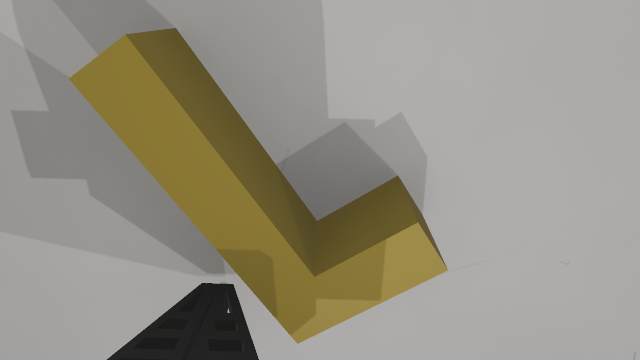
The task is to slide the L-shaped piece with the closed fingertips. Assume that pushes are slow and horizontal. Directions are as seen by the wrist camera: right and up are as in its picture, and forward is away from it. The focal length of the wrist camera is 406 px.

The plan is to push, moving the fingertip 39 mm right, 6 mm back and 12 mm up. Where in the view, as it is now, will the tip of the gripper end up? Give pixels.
(336, 259)

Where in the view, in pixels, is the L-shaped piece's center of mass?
(274, 202)

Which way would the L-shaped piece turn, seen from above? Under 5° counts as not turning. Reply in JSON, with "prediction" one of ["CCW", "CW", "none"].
{"prediction": "CCW"}

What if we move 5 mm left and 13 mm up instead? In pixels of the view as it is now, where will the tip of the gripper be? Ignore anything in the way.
(205, 251)
